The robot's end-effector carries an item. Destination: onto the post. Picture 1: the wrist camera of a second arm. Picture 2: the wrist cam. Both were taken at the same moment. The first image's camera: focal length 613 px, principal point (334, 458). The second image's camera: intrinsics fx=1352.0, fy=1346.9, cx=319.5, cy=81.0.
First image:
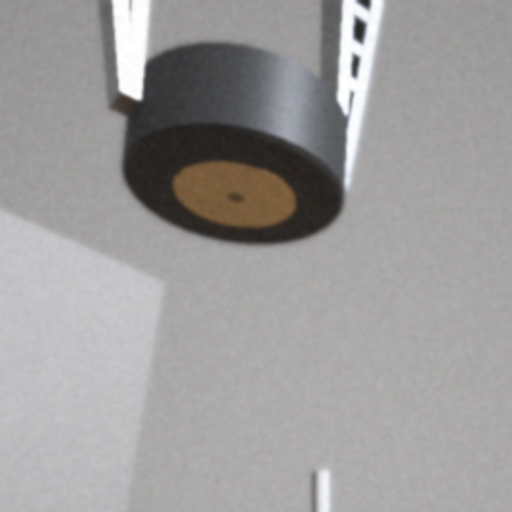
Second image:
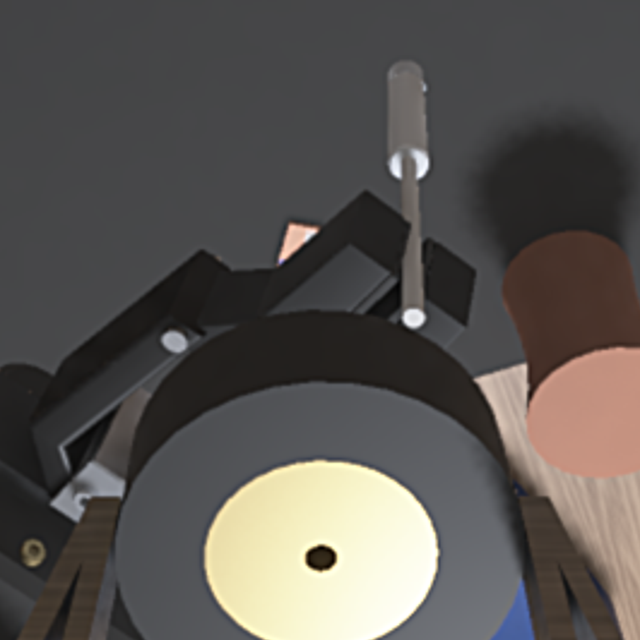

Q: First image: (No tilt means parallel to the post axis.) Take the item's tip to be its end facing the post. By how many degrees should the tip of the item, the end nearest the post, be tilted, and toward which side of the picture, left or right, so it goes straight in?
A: 3° to the right
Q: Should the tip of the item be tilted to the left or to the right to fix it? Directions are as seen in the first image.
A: The tip should be tilted to the right.
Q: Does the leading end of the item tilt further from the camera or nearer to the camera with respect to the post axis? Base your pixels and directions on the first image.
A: nearer
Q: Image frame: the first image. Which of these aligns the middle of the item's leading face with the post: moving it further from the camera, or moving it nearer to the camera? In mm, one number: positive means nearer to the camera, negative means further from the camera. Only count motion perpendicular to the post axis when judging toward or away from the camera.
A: +2.9
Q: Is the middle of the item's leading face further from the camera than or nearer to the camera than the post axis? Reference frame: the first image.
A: further
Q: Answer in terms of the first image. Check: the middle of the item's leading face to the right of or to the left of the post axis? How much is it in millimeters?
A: left, 17.1 mm
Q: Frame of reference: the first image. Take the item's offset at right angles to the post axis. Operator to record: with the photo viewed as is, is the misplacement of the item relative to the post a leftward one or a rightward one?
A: Leftward
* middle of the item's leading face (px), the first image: (235, 197)
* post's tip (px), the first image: (320, 470)
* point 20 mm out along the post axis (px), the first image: (320, 369)
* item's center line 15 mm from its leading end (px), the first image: (241, 128)
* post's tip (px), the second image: (413, 318)
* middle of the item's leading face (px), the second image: (317, 469)
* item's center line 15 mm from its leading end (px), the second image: (320, 554)
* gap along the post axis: 55.6 mm
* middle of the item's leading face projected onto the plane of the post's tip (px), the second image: (334, 250)
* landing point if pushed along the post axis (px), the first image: (233, 470)
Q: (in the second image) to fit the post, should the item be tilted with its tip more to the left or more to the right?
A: right
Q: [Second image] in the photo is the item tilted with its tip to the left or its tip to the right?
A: left
